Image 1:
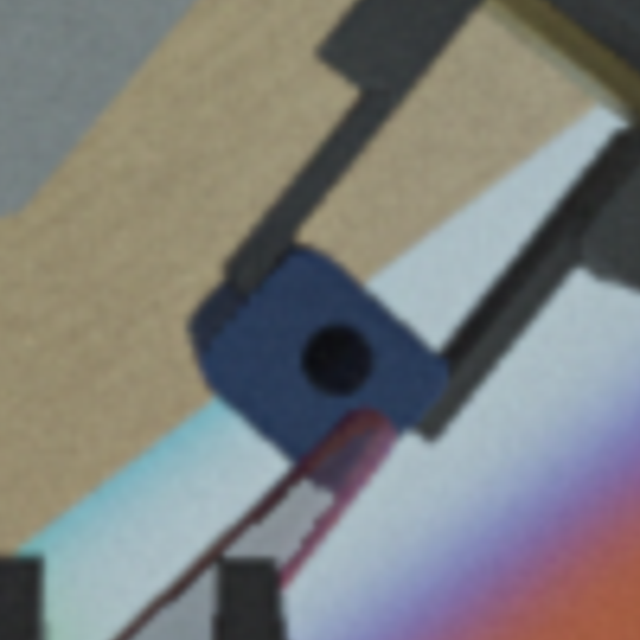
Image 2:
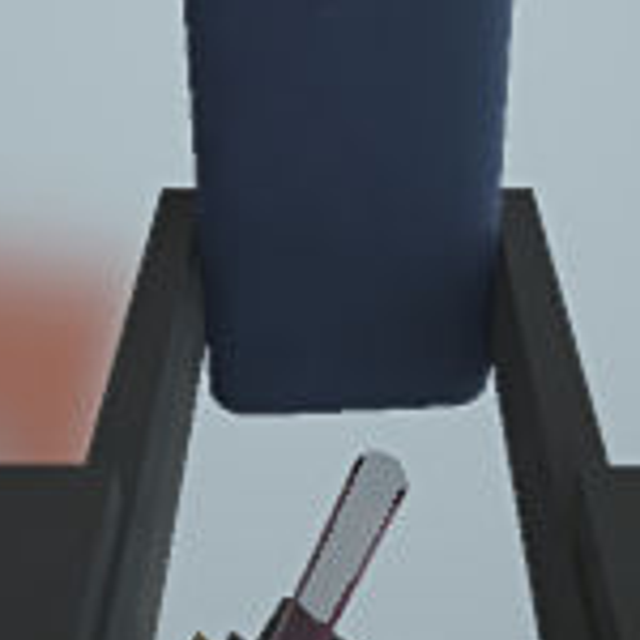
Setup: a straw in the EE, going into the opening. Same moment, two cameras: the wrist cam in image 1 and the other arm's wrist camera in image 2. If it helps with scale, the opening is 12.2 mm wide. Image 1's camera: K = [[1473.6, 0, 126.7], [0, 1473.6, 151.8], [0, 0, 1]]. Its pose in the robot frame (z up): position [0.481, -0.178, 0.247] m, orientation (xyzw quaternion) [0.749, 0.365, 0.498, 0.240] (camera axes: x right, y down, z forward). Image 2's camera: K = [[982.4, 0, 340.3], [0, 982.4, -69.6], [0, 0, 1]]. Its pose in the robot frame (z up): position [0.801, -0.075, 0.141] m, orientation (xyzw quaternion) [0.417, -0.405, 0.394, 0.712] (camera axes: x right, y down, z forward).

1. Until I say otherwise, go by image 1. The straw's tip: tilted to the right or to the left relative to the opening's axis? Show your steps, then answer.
Tip at x=366, y=436
50 mm back along its center line: x=288, y=522
If it were straight, that would be at x=437, y=518
The difference has a component of 145.3 px to the left
At about 9.07 px/mm, that's 145.3 / 9.07 = 16.0 mm
Its back end leans asin(16.0 / 50) = 19° that way, so its tip points to the right
Answer: Right
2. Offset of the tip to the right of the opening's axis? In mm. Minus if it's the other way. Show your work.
Tip at x=366, y=436, opening at x=337, y=360
Gap along the axis ≈ 31.2 mm
Pushed straight in, it lands at x=336, y=402
Its miss has a component of 1.3 px to the left
Scale that way ≈ 6.08 px/mm
Offset = 1.3 / 6.08 = 0.2 mm
Answer: -0.2
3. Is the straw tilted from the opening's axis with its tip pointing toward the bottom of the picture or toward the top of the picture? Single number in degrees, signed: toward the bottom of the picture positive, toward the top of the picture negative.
-1
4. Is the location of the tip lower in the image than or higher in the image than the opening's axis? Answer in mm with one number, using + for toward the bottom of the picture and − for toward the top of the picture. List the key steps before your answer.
Tip at x=366, y=436, opening at x=337, y=360
Gap along the axis ≈ 31.2 mm
Pushed straight in, it lands at x=336, y=402
Its miss has a component of 42.4 px toward the bottom of the picture
Scale that way ≈ 6.09 px/mm
Offset = 42.4 / 6.09 = 7.0 mm
Answer: 7.0
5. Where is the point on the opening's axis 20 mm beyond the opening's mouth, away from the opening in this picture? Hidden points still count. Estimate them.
x=355, y=377
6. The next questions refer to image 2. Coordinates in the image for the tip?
x=379, y=479
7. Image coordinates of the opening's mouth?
x=350, y=337
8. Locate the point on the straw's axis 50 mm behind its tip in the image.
x=305, y=627
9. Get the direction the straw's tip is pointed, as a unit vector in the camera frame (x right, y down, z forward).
[0.23, -0.81, -0.54]
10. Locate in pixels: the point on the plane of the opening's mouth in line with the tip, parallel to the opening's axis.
x=381, y=306
